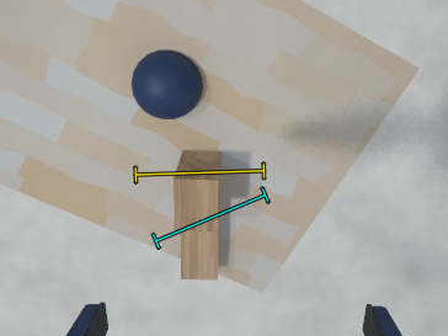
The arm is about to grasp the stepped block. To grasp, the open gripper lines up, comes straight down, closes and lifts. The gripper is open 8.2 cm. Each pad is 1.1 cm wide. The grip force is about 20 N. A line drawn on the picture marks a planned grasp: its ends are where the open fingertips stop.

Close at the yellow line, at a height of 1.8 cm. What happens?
It's held firmly, and lifts cleanly.
